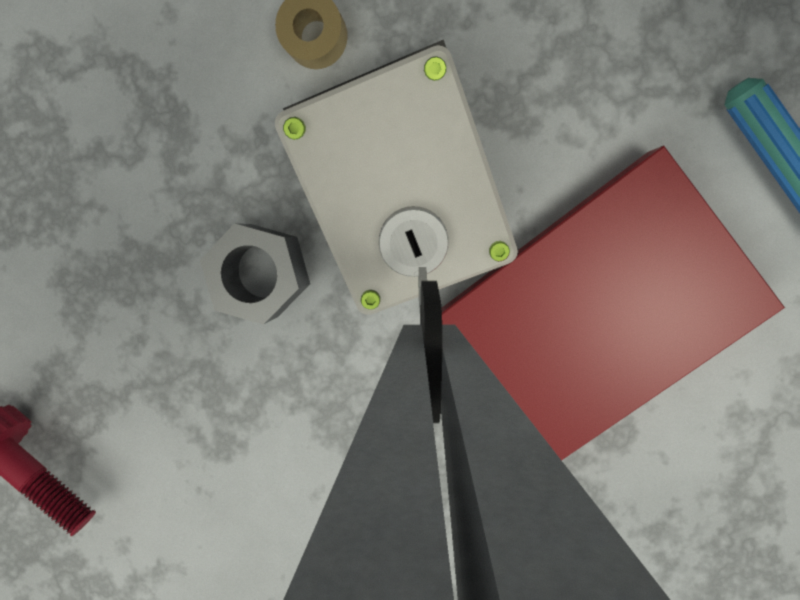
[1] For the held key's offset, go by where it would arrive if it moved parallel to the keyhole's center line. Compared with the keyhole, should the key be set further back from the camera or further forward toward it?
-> Further forward
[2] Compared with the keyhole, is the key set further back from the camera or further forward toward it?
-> Further back
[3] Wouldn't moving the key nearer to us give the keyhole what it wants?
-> Yes
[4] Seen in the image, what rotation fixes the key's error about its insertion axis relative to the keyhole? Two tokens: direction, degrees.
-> anticlockwise 22
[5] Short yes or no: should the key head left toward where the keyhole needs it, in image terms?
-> Yes
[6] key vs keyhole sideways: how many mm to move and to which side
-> 1.5 mm, left
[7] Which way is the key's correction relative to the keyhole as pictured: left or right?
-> Left
